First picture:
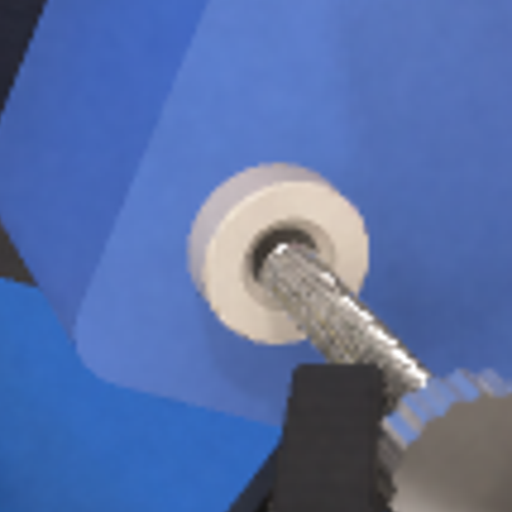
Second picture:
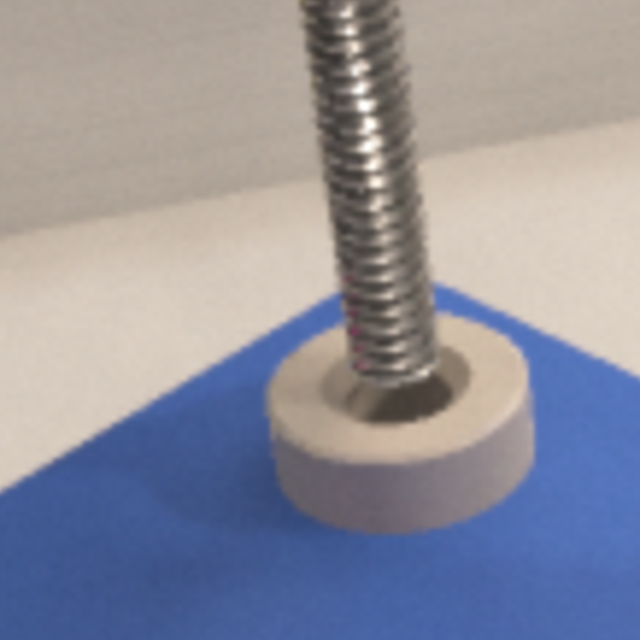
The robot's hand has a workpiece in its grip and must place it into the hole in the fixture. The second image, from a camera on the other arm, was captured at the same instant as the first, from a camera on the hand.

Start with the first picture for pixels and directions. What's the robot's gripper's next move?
It's lined up and straight, so push it straight in.
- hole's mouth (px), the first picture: (289, 265)
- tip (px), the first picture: (289, 270)
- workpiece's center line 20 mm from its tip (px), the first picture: (365, 354)
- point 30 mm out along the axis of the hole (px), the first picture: (408, 396)
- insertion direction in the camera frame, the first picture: [-0.40, -0.35, 0.85]
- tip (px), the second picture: (395, 363)
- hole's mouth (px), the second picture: (395, 381)
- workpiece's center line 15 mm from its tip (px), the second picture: (369, 156)
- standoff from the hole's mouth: 1.1 mm
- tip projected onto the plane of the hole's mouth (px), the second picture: (397, 378)
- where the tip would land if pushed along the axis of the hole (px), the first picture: (286, 266)
